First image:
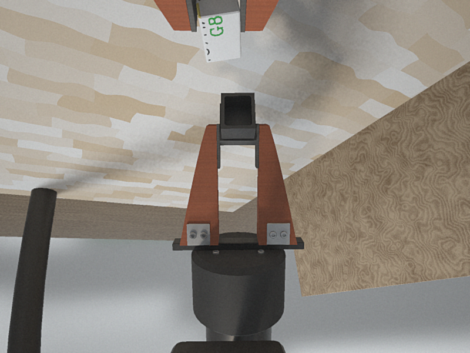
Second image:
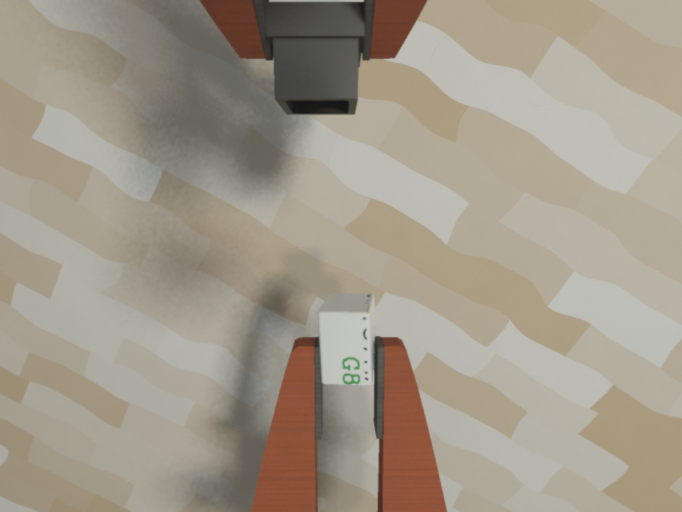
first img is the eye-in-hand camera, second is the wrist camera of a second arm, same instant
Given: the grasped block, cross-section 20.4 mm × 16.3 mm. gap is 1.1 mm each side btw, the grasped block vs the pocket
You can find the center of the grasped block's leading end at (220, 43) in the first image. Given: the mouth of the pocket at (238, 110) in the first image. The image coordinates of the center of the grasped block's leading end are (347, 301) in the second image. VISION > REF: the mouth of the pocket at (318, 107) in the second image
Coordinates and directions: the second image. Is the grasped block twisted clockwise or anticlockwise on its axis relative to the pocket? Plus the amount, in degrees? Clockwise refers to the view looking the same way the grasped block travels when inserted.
Anticlockwise, 8.6°
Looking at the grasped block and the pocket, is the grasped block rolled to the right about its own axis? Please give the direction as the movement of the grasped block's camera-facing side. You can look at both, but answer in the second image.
No
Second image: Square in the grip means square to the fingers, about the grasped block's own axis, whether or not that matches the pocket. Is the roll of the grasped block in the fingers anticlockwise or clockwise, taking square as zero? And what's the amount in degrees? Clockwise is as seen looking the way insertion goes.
Anticlockwise, 9.3°
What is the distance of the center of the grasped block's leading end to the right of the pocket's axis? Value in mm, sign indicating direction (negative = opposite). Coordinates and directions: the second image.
9.0
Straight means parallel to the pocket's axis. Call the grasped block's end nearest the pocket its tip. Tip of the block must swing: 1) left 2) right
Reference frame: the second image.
2
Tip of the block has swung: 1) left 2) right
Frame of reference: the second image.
1
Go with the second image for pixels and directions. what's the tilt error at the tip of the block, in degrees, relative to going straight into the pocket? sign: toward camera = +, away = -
+2.5°
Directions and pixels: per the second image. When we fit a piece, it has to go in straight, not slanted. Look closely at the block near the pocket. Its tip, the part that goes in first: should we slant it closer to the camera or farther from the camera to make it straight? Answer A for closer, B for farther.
B
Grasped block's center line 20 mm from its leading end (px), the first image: (216, 5)
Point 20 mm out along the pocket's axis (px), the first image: (238, 93)
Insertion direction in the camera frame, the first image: [0.00, 0.30, 0.95]
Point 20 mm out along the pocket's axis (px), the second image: (319, 173)
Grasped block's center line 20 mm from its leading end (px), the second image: (349, 358)
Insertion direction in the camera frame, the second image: [0.00, -0.99, -0.16]
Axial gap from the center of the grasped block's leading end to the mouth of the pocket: 61.6 mm
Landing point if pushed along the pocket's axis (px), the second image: (348, 107)
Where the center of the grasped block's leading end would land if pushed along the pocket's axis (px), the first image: (224, 110)
